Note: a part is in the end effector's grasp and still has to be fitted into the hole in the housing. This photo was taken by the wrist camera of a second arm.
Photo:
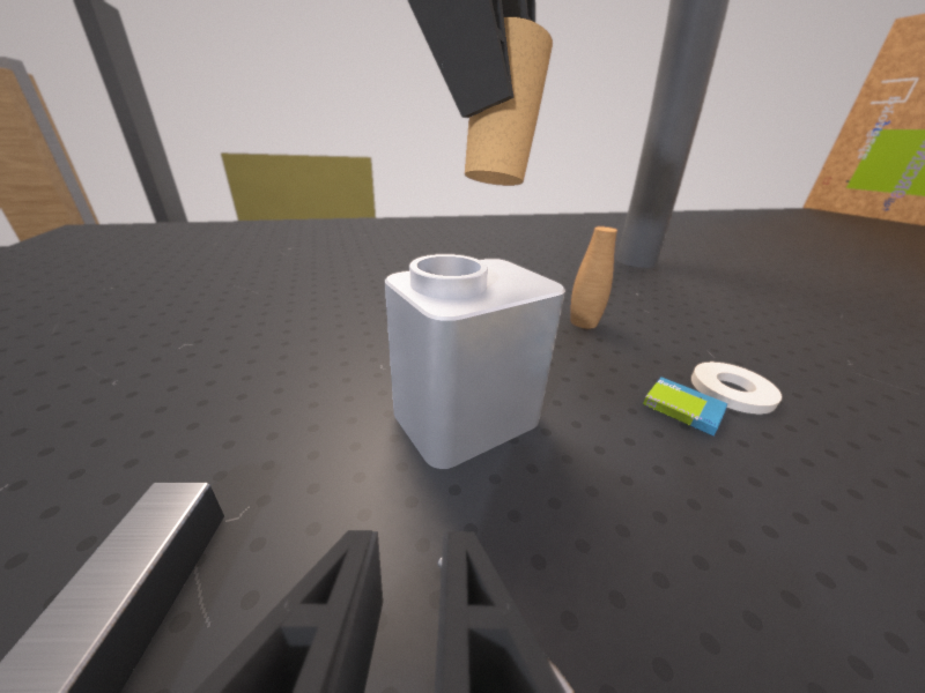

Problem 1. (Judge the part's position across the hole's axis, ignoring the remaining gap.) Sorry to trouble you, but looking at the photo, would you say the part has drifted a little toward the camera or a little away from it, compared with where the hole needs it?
away
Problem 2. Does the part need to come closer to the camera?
Yes.
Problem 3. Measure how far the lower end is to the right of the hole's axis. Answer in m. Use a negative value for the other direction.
0.0162
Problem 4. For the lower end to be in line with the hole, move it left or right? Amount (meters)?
Left, 0.0162 m
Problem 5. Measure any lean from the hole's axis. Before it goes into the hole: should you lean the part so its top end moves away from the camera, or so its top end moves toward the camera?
toward
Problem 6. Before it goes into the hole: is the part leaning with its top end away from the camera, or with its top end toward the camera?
away
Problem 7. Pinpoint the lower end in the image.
(493, 178)
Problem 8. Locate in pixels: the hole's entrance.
(448, 265)
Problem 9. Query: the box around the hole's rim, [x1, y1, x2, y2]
[416, 256, 481, 276]
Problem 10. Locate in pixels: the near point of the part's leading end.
(496, 171)
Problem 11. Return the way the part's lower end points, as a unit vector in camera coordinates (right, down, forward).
[-0.14, 0.96, 0.24]
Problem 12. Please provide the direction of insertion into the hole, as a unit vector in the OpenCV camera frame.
[-0.04, 0.87, 0.50]
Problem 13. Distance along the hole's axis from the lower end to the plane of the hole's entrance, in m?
0.0328 m
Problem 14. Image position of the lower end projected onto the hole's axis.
(451, 178)
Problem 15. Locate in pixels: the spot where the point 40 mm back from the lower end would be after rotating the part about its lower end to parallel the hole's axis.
(504, 48)
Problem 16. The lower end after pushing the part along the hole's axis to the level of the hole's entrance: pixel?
(487, 260)
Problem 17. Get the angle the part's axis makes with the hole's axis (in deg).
17°
